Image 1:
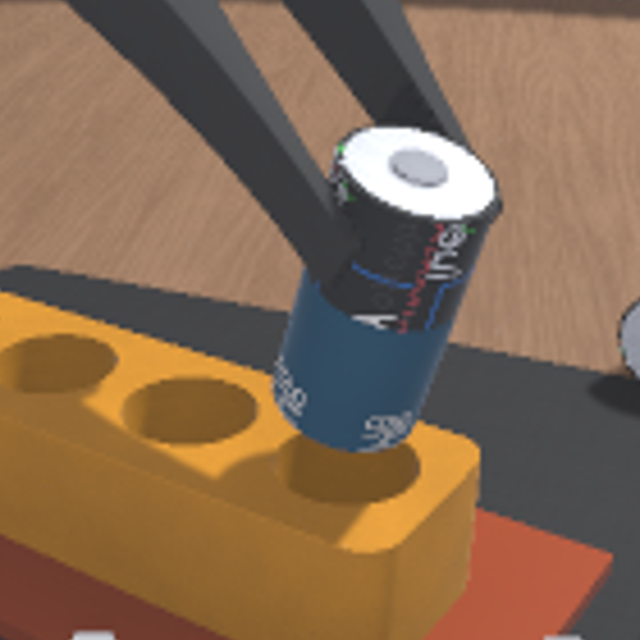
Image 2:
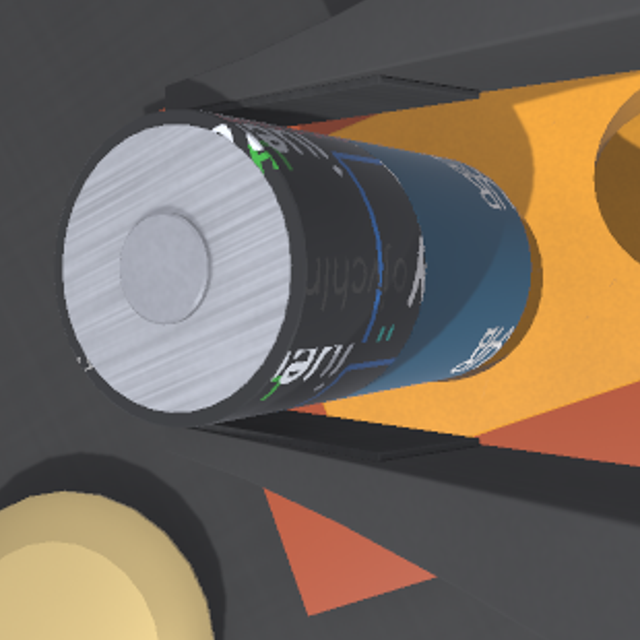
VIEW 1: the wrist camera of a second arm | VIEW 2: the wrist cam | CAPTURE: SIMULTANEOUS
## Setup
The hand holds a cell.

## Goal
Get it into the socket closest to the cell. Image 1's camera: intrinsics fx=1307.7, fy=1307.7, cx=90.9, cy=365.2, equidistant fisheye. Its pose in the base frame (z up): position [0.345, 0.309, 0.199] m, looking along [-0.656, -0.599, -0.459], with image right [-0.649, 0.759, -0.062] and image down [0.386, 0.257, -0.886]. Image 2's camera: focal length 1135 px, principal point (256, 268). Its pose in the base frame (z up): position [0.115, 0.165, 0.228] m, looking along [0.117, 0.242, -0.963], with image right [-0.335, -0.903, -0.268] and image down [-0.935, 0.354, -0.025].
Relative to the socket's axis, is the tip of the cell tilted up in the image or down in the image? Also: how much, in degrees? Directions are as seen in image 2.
up, 1.2°
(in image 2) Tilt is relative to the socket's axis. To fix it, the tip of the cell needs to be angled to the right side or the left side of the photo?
It needs to be angled to the left side.
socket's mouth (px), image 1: (346, 463)
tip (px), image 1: (344, 399)
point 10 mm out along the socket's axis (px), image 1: (348, 425)
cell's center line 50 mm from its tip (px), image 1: (404, 216)
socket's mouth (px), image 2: (435, 277)
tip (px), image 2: (424, 268)
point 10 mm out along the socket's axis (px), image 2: (427, 276)
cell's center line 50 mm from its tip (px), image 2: (229, 268)
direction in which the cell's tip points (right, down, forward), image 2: [0.56, 0.00, 0.83]
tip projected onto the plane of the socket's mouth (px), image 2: (437, 270)
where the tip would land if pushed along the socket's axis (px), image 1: (342, 464)
